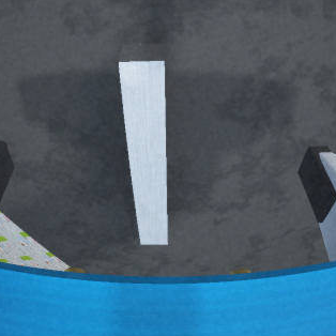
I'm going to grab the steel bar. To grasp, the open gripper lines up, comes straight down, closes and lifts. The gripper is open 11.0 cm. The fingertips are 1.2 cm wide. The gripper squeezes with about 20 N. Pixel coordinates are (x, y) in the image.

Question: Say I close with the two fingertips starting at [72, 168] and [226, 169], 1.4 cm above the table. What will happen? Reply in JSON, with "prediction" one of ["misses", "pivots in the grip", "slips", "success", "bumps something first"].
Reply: {"prediction": "success"}
